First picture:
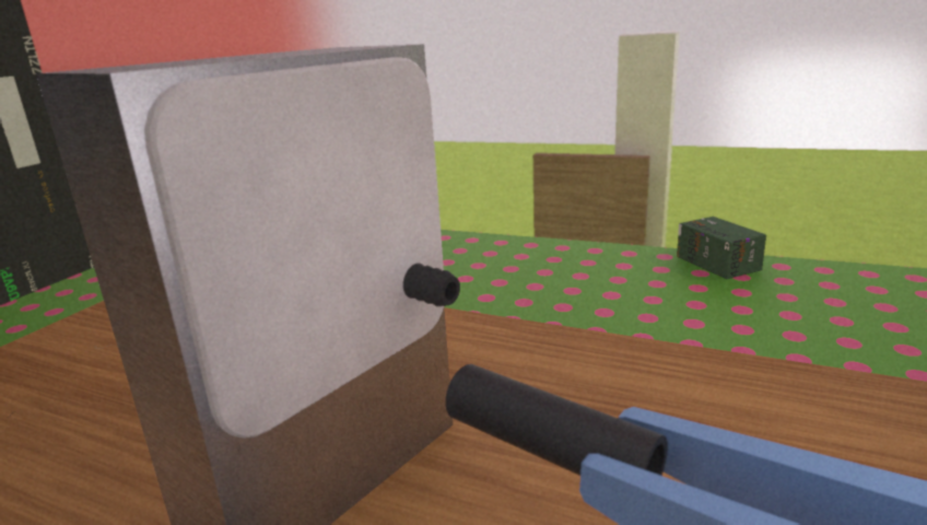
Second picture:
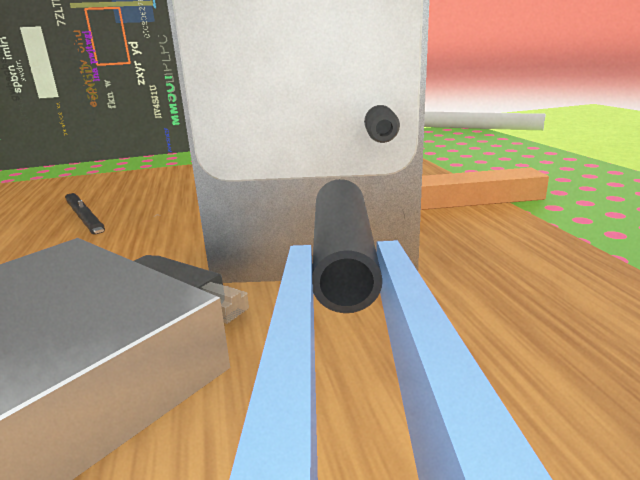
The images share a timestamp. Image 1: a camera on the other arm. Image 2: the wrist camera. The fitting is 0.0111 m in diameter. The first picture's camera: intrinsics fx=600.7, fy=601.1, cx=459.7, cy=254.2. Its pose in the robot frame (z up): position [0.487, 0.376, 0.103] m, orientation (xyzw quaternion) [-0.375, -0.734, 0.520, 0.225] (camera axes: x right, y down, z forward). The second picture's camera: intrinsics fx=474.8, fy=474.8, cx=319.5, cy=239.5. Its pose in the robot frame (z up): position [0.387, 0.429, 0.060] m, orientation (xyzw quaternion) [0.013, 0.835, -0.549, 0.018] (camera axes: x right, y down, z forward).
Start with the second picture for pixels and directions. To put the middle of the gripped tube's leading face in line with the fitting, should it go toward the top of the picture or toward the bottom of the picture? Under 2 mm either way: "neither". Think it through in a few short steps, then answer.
Leading end at (339, 202), fitting at (384, 128)
Gap along the axis ≈ 15.3 mm
Pushed straight on, it lands at (338, 187)
Its miss has a component of 59.7 px toward the bottom of the picture
Scale that way ≈ 2.95 px/mm
Offset = 59.7 / 2.95 = 20.2 mm
Answer: Up
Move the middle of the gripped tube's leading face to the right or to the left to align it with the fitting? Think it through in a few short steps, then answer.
Leading end at (339, 202), fitting at (384, 128)
Gap along the axis ≈ 15.3 mm
Pushed straight on, it lands at (338, 187)
Its miss has a component of 43.6 px to the left
Scale that way ≈ 3.0 px/mm
Offset = 43.6 / 3.0 = 14.5 mm
Answer: Right
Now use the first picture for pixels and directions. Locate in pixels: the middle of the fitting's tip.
(451, 291)
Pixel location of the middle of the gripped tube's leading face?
(462, 391)
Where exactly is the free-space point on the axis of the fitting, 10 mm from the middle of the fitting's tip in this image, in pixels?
(478, 298)
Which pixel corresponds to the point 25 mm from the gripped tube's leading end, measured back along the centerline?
(543, 424)
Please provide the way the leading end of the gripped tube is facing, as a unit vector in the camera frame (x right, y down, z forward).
[-0.78, -0.18, 0.60]
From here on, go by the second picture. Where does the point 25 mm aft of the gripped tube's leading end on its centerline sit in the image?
(342, 232)
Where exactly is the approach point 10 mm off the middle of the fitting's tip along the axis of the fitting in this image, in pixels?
(388, 134)
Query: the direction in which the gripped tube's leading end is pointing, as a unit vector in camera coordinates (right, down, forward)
[0.01, -0.40, 0.92]
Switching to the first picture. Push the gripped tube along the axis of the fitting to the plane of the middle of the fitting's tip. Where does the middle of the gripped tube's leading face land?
(420, 373)
